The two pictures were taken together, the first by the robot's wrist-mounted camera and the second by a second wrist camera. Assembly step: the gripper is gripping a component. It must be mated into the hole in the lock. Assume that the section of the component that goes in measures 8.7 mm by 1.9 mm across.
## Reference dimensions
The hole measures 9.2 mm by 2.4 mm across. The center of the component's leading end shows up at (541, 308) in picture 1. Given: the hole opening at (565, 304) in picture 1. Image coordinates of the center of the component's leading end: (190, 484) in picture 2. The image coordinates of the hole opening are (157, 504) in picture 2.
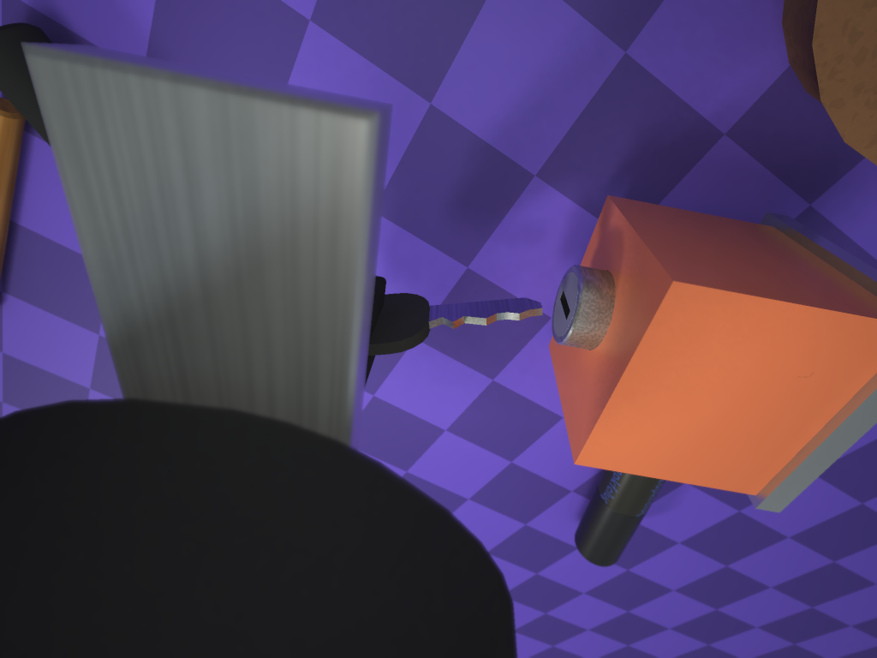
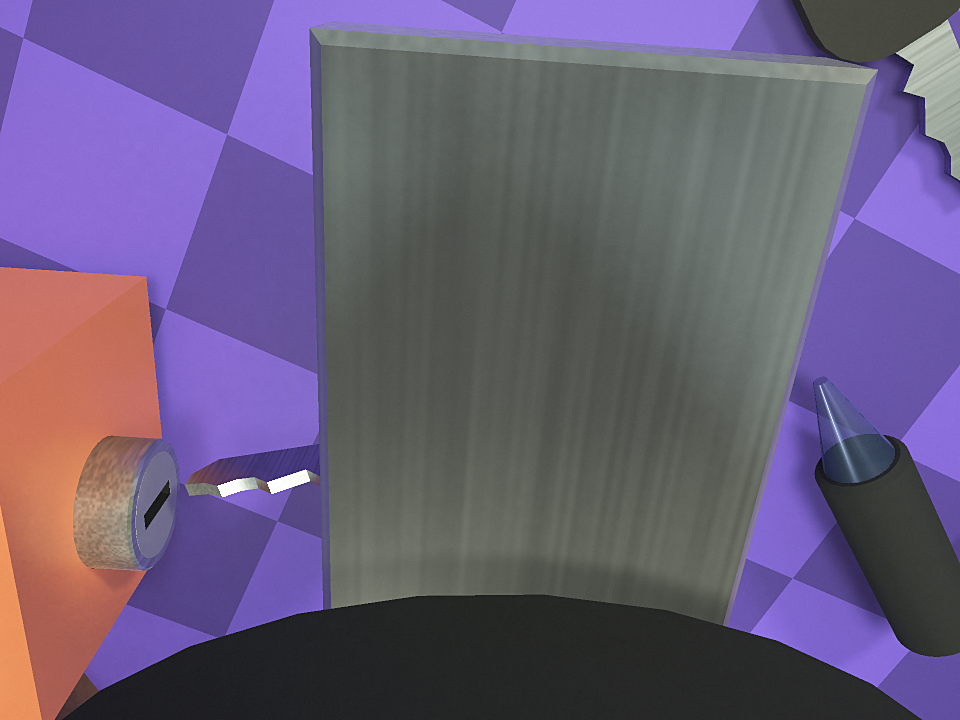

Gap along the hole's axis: 0.0044 m
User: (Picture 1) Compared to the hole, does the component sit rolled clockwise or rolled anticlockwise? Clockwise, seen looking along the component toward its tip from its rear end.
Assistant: Anticlockwise
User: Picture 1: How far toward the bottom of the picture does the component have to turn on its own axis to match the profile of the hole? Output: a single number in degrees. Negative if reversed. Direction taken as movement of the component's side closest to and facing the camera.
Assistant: 3
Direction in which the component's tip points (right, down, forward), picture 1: [0.99, -0.08, -0.07]
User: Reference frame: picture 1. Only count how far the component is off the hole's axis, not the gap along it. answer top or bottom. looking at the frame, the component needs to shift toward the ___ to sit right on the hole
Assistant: top
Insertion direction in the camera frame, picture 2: [-1.00, -0.06, -0.02]
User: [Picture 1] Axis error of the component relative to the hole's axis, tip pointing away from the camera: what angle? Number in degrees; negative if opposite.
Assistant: -4
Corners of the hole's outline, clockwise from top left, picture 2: (168, 479), (170, 493), (145, 530), (143, 515)
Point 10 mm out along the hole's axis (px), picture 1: (521, 296)
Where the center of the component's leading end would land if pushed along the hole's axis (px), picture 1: (560, 312)
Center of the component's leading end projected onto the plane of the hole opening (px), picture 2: (158, 482)
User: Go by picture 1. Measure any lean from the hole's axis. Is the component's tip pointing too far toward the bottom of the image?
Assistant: No
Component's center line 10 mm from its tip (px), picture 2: (258, 474)
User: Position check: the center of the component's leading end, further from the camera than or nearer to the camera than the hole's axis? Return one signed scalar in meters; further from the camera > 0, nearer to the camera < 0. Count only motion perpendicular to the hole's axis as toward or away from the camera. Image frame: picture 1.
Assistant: 0.0023
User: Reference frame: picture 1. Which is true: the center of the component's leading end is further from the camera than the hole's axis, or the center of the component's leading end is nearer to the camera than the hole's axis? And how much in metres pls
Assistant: 0.0023 m further
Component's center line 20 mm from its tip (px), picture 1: (454, 316)
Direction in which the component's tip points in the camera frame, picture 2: [-0.98, 0.16, 0.14]
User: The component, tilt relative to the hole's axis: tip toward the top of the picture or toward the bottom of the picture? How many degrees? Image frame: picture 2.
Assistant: 11 degrees down
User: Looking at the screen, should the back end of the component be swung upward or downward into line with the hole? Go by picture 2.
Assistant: downward
